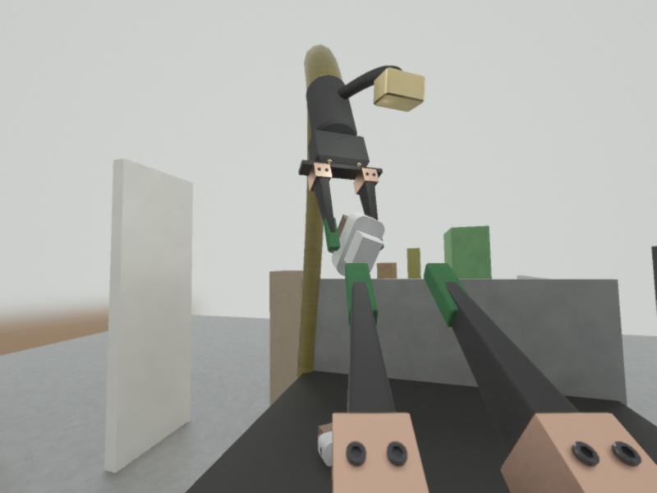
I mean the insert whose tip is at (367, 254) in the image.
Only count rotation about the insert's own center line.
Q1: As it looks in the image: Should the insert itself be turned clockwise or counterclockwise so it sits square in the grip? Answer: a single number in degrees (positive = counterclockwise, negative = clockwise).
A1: +16.4
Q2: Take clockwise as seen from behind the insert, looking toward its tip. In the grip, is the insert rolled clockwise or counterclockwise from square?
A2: Counterclockwise
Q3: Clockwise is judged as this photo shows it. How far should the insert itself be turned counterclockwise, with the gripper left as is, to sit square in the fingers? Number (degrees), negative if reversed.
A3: +16.4
